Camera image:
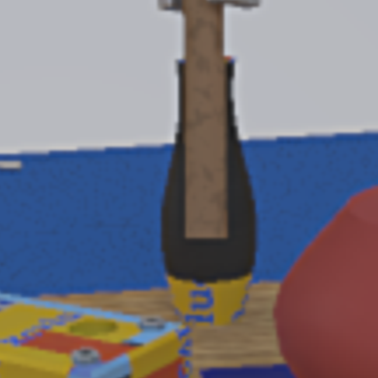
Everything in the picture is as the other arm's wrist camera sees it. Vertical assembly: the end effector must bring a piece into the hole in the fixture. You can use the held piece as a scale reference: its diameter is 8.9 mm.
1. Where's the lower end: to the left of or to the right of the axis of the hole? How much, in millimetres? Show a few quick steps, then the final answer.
Lower end at (206, 237), hole at (93, 327)
Gap along the axis ≈ 9.6 mm
Pushed straight in, it lands at (207, 280)
Its miss has a component of 114.8 px to the right
Scale that way ≈ 4.76 px/mm
Offset = 114.8 / 4.76 = 24.1 mm
Answer: Right, 24.1 mm
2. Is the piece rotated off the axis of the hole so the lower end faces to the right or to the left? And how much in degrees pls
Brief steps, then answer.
Lower end at (206, 237)
30 mm back along its center line: (204, 98)
If it were straight, that would be at (203, 100)
The difference has a component of 2.3 px to the right
At about 4.7 px/mm, that's 2.3 / 4.7 = 0.5 mm
Its back end leans asin(0.5 / 30) = 1° that way, so its lower end points to the left
Answer: Left, 1°
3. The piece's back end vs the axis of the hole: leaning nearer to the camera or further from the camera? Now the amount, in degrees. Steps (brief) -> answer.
If it were straight, the piece would be seen about 75° from end-on
It's seen about 89° from end-on
Its back end leans 89 - 75 = 14° further from the camera, so its lower end points nearer to the camera
Answer: Further, 14°
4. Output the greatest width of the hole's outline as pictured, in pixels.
50 px
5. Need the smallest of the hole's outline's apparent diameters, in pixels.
15 px
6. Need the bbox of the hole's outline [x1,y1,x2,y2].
[68, 320, 118, 335]
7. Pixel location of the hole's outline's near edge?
(92, 335)
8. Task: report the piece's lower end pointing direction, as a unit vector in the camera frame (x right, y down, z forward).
[0.02, 1.00, 0.09]
